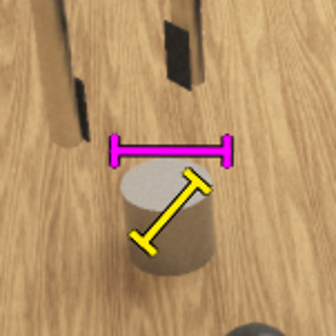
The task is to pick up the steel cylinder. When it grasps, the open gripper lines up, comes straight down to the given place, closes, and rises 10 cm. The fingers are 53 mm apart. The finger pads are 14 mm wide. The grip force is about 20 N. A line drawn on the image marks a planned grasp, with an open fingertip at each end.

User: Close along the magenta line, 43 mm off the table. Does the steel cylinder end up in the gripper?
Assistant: No
